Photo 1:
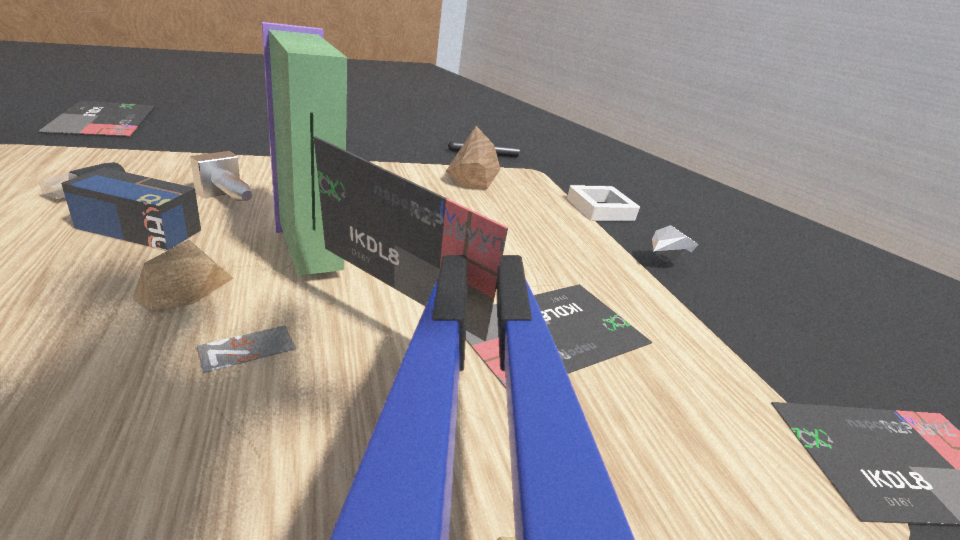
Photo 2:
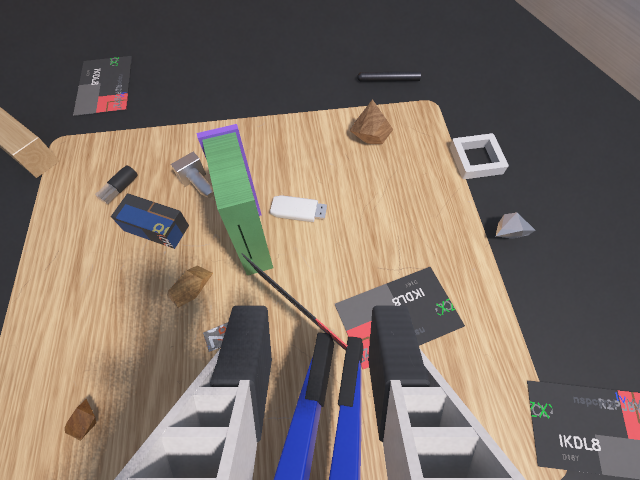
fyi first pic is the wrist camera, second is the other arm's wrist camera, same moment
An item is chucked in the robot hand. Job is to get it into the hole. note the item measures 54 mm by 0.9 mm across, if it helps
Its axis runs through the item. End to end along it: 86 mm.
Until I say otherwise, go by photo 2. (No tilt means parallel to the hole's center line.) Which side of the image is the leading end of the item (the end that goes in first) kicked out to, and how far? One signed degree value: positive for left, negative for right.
32°

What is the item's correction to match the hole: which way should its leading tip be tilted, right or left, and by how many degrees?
Right, 32 degrees

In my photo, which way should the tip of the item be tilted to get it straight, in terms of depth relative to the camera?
Away from the camera

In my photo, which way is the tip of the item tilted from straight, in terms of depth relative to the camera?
Toward the camera

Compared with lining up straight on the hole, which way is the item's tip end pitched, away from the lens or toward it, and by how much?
Toward the lens, 2°

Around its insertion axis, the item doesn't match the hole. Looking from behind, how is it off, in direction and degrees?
Counter-clockwise by 8°

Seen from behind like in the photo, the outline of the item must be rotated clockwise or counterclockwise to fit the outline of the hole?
clockwise

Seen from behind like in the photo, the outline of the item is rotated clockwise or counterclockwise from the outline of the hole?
counterclockwise

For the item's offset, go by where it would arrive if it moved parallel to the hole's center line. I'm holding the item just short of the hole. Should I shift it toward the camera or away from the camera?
I should shift it toward the camera.

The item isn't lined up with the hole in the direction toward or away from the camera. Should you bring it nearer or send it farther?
Nearer
